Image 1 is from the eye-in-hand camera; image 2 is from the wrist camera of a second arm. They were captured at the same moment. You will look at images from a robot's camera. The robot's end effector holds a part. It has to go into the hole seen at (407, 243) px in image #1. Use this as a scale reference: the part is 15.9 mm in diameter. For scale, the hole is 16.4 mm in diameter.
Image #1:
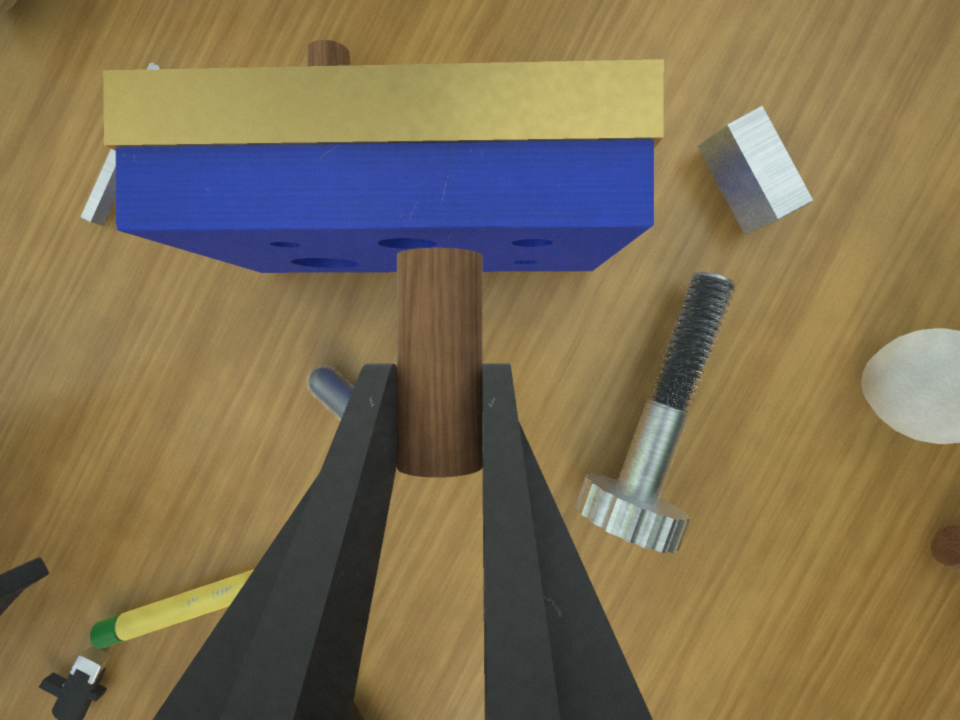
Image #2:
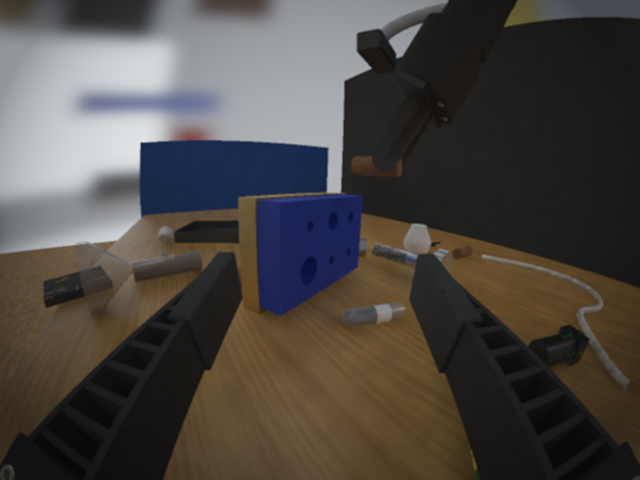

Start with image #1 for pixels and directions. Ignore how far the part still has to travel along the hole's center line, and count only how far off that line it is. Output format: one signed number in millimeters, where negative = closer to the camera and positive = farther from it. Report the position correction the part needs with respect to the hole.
49.9
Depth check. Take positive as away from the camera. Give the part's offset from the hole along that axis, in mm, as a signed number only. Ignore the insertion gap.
-49.9
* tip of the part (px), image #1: (439, 255)
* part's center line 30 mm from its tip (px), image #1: (440, 416)
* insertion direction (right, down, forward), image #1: [0.00, -1.00, -0.02]
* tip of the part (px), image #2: (355, 165)
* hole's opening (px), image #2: (333, 221)
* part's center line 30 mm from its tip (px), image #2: (388, 166)
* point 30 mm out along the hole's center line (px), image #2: (365, 225)
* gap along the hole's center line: 11.3 mm
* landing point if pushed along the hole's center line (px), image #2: (343, 165)
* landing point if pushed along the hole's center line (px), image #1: (439, 194)
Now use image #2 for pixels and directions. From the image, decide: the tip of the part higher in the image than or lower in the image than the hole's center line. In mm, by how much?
higher, 49.0 mm
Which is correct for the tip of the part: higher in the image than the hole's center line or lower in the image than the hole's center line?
higher
